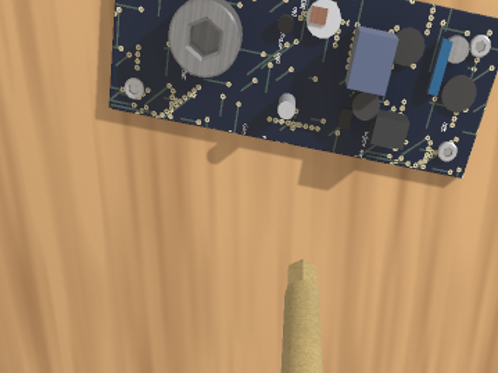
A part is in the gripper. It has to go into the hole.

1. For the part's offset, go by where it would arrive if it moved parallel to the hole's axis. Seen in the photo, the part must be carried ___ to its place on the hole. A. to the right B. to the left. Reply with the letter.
B

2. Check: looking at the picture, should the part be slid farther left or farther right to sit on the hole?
Farther left

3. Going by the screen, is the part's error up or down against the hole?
The error is down on the screen.

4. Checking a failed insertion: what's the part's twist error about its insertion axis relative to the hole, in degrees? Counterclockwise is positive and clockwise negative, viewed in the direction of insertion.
8.7°
